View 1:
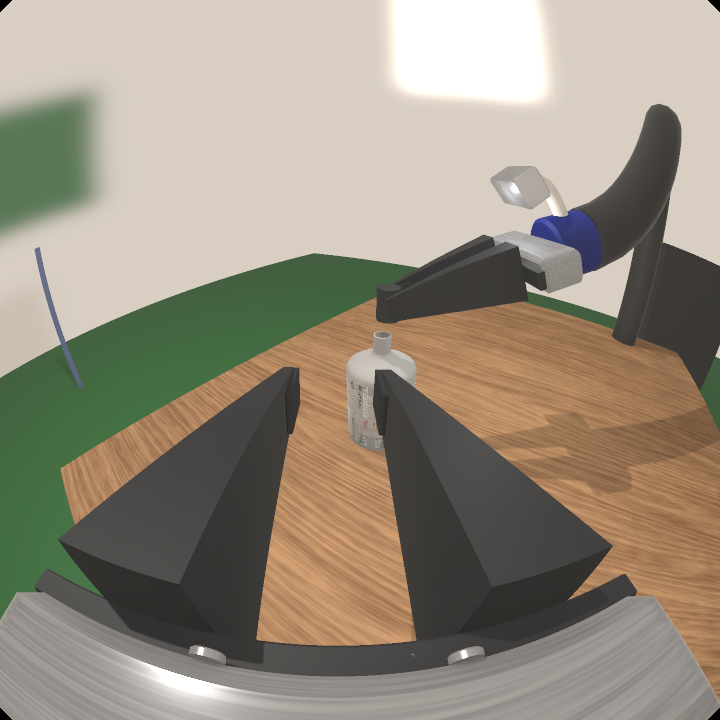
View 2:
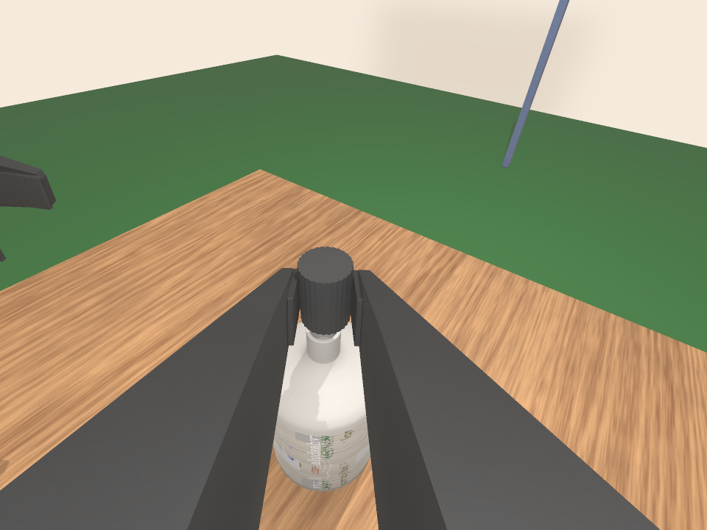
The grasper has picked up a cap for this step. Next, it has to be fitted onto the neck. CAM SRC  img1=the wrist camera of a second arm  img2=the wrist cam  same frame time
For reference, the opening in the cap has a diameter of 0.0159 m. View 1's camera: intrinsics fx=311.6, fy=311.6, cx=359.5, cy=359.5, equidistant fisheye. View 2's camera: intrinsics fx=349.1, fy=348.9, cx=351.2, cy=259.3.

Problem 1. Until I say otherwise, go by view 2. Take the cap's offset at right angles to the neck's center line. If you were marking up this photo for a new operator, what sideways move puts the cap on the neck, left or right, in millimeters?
Left, 0.9 mm

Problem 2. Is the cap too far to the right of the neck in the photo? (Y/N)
Y

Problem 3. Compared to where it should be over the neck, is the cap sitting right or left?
right

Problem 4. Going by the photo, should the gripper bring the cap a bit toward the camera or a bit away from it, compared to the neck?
A bit away from the camera, 4.3 mm.

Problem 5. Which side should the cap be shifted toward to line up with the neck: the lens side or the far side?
the far side
